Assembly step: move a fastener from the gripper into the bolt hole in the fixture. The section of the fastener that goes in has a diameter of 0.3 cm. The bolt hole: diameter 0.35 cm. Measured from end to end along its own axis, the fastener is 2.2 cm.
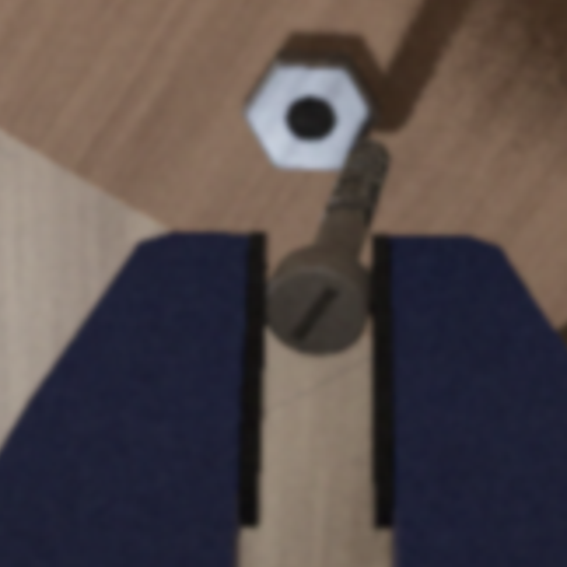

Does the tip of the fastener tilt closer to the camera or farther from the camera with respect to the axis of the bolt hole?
farther
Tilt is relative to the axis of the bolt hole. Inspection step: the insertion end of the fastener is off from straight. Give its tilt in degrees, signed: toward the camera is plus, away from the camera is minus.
-2°
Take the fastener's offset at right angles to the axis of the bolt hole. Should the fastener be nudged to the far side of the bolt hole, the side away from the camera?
No
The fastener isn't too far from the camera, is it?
Yes, it is.
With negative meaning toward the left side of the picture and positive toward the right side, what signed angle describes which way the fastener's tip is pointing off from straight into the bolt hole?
+6°
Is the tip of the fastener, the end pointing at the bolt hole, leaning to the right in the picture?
Yes
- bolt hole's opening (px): (310, 119)
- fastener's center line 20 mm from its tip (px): (321, 293)
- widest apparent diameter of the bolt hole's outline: 53 px
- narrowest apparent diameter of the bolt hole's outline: 47 px
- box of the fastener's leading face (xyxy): [346, 137, 391, 178]
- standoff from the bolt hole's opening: 0.3 mm
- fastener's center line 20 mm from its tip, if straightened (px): (360, 309)
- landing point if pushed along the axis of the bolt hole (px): (368, 155)
